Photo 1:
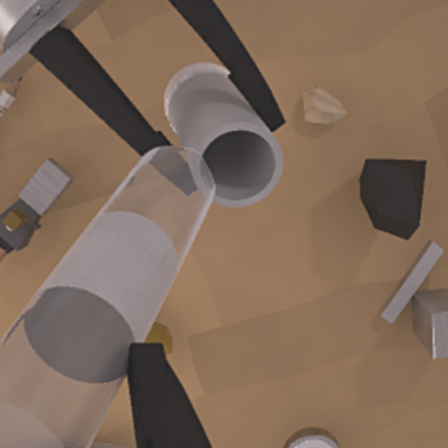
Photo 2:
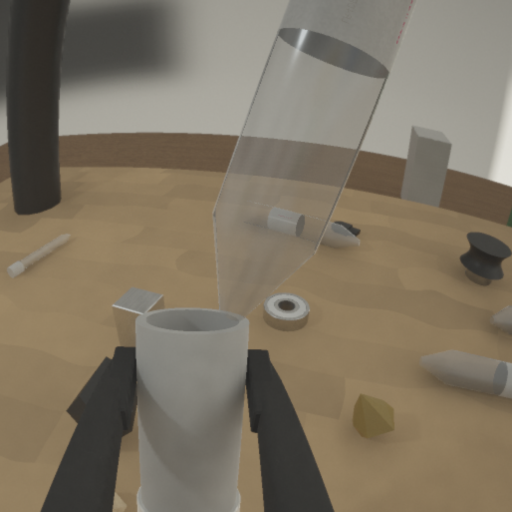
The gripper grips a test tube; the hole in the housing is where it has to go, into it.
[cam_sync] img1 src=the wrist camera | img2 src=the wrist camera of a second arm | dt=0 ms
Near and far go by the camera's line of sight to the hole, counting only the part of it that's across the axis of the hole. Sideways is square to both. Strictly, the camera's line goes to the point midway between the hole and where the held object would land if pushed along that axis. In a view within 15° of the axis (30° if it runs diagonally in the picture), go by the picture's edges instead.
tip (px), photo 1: [191, 157]
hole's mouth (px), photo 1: [238, 166]
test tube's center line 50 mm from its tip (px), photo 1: [146, 228]
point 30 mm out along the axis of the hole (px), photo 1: [258, 207]
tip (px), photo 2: [231, 314]
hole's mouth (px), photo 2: [192, 319]
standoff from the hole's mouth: 0.0051 m
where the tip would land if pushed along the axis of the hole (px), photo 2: [230, 334]
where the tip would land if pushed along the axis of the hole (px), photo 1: [189, 151]
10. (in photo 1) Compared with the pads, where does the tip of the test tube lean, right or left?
right
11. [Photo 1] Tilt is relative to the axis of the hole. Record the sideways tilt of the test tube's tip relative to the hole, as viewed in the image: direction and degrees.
Right, 20°
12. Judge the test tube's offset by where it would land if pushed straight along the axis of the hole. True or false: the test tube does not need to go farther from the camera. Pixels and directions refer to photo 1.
False
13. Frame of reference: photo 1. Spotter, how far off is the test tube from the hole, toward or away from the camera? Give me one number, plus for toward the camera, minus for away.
+12.1 mm
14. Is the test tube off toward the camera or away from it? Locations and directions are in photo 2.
toward
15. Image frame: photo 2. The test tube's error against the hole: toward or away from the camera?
Toward
